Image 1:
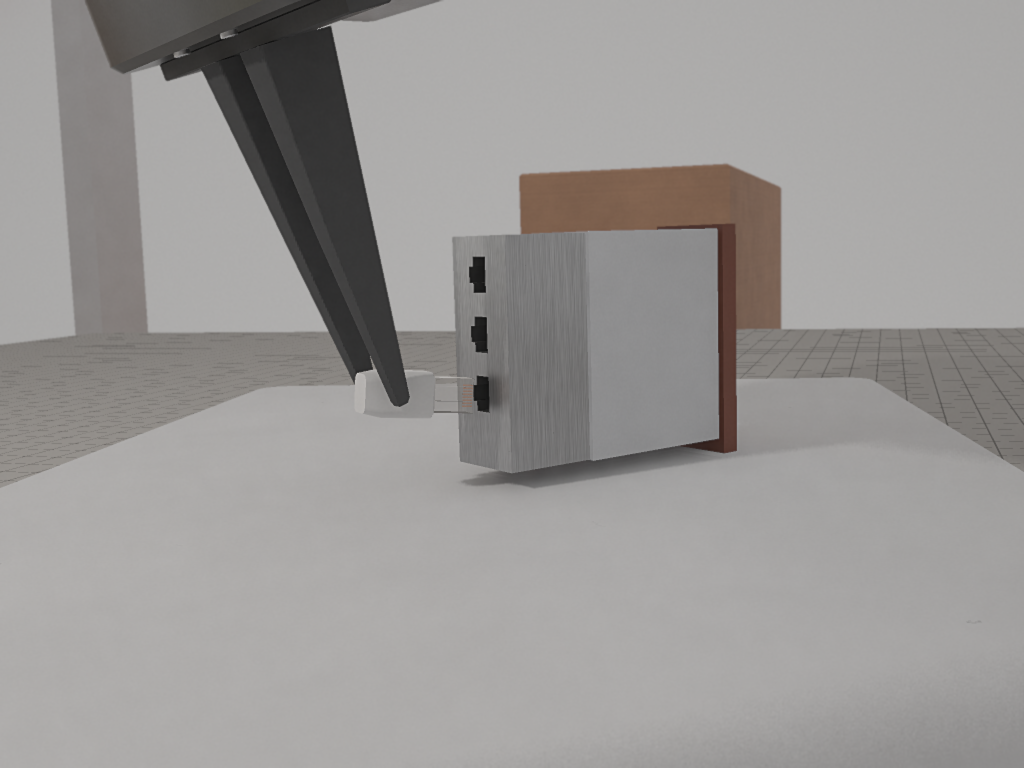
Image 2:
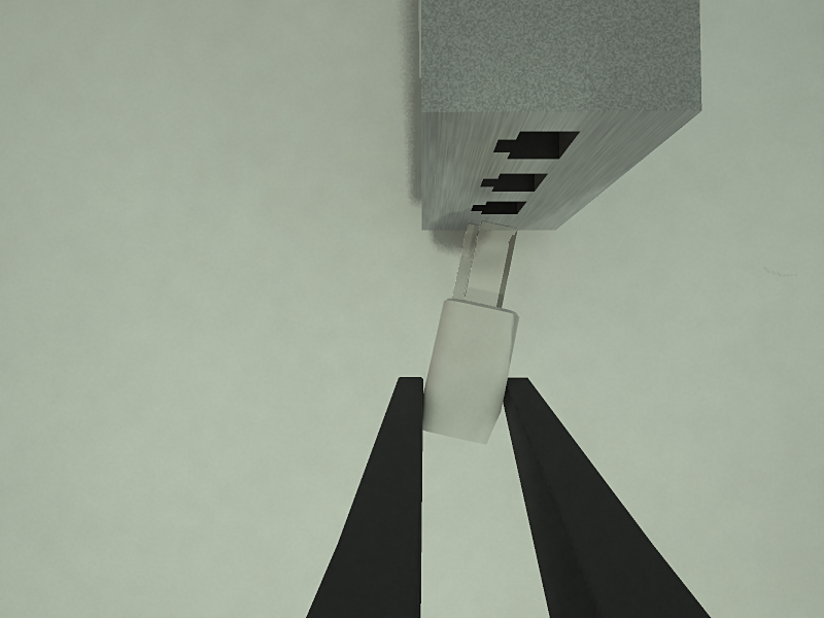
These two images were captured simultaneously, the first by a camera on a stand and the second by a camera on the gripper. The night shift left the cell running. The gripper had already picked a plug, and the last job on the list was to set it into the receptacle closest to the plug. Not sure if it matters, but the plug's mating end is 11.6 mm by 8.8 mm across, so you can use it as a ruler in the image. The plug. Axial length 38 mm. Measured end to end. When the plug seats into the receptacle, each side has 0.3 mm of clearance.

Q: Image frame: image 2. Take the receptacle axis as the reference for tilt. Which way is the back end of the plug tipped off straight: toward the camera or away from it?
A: The back end is tipped toward the camera.
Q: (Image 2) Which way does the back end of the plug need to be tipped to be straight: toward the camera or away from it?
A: The back end needs to be tipped away from the camera.
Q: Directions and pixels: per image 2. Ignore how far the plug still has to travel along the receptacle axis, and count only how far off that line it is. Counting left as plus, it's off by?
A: 1.3 mm
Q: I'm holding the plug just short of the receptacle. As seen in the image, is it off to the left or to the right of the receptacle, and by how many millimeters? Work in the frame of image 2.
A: To the left, 1.3 mm
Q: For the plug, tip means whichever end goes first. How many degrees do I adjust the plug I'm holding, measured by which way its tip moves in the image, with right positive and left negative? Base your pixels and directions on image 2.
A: -12°
